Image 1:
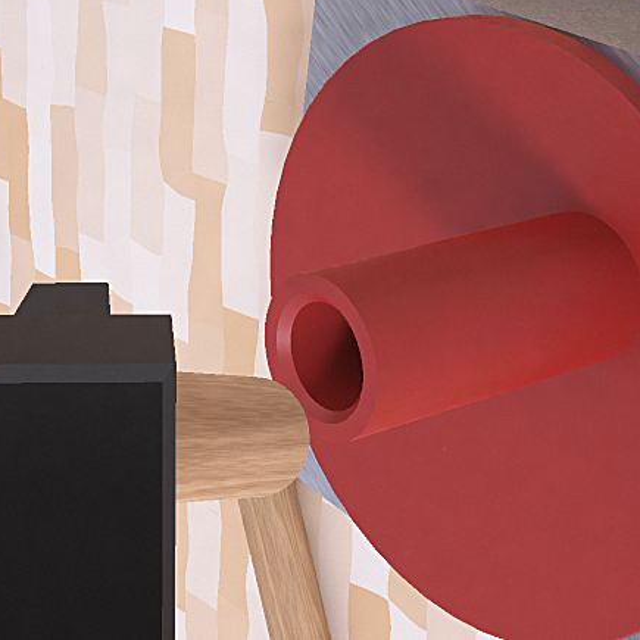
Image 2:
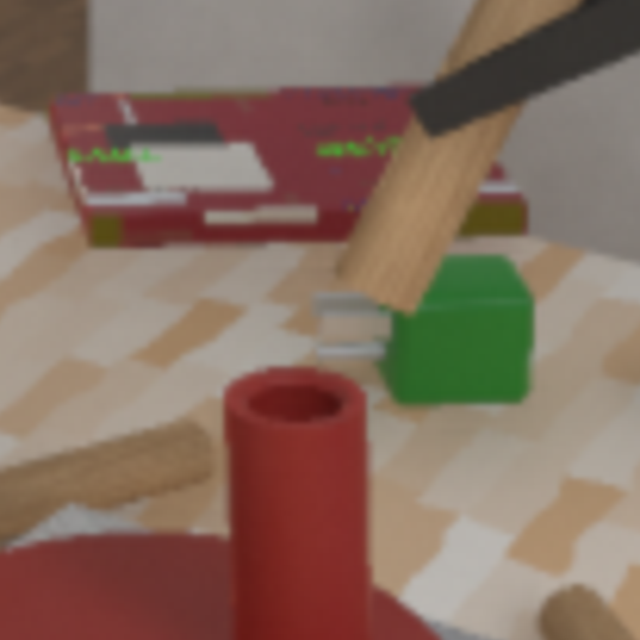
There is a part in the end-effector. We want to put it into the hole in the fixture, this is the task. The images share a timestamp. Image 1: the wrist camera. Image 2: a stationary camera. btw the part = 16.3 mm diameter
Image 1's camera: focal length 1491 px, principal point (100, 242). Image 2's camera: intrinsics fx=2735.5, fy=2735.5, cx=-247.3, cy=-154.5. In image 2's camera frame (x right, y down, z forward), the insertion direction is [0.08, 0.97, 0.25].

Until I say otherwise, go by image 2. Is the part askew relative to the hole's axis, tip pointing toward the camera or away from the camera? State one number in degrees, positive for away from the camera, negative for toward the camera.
-12
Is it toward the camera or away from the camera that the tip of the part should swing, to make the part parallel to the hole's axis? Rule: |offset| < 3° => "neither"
away
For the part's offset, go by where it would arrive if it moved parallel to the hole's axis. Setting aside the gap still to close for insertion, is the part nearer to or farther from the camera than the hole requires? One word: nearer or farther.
nearer
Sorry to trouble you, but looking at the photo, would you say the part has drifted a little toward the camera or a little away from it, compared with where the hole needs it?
toward
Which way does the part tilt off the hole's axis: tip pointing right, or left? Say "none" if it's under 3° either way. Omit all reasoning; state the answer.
left
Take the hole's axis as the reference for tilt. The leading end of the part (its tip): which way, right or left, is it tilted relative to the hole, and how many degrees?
Left, 28°
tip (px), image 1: (255, 436)
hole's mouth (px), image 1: (318, 358)
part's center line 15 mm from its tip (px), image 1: (201, 436)
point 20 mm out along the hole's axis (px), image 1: (213, 387)
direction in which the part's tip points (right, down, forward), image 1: [0.54, 0.11, 0.83]
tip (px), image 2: (373, 290)
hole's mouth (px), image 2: (294, 396)
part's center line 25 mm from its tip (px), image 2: (436, 171)
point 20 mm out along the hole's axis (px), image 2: (291, 299)
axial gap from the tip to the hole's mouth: 24.9 mm
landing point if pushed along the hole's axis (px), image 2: (376, 414)
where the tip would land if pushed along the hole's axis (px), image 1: (391, 395)
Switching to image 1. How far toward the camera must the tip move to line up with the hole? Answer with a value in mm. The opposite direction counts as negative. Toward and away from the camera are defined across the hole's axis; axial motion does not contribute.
-14.2
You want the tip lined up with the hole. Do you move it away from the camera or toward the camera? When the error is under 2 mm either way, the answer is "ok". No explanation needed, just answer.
away
